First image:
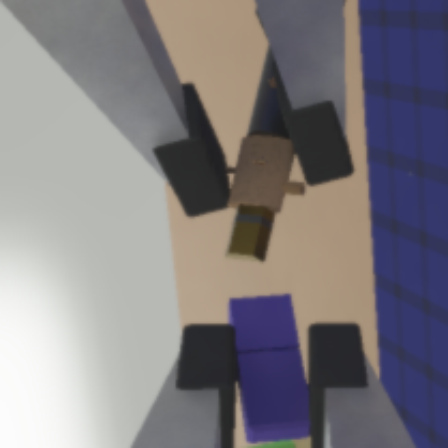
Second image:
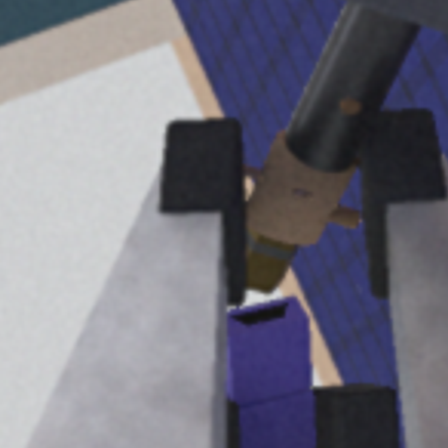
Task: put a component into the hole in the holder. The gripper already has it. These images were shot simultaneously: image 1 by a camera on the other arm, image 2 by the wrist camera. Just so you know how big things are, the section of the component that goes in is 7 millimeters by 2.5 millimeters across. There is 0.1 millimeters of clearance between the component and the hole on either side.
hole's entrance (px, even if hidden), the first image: (259, 305)
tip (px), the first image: (242, 257)
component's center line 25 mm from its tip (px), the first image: (274, 121)
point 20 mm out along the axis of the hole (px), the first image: (243, 207)
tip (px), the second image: (252, 283)
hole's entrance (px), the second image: (262, 315)
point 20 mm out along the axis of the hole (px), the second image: (253, 168)
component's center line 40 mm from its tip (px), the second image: (385, 11)
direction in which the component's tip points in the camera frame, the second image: [-0.38, 0.74, 0.56]
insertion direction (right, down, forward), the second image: [0.02, 0.88, 0.48]
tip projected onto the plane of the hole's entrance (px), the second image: (255, 335)
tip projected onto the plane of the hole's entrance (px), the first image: (248, 293)
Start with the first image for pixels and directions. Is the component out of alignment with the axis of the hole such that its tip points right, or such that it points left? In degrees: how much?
left, 21°
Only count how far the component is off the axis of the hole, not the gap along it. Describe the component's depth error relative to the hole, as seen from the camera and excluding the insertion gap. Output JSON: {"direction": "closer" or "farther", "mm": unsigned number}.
{"direction": "closer", "mm": 4}
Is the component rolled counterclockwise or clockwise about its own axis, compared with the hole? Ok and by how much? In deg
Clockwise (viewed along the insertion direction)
clockwise, 18°
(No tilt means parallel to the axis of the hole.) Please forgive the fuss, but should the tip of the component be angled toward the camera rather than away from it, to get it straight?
Yes
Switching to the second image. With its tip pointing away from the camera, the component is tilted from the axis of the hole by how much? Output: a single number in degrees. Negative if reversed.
11
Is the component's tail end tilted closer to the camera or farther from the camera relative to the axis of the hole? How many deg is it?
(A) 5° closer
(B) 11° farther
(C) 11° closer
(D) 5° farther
C
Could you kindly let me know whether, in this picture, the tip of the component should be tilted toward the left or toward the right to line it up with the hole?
The tip should be tilted toward the right.
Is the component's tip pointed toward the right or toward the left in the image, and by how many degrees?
Toward the left, 23°
